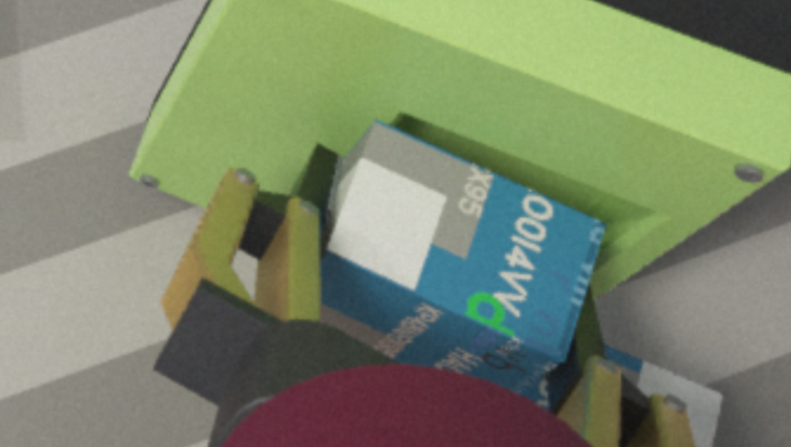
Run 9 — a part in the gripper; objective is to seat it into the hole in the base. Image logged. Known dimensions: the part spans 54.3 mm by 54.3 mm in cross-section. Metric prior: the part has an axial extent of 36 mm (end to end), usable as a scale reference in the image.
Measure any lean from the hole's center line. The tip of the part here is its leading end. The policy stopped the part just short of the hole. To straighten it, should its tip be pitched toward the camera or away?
Its tip should be pitched toward the camera.
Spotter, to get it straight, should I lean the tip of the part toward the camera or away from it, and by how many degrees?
Toward the camera, 2.6°
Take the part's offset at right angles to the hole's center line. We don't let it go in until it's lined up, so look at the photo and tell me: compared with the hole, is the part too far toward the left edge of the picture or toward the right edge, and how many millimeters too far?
Toward the left edge, 7.7 mm
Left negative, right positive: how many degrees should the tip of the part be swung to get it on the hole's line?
-2.9°
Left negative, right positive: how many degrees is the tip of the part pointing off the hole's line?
2.9°
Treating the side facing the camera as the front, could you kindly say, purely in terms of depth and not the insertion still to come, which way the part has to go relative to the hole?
Toward the back
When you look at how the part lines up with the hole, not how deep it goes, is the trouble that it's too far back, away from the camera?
No
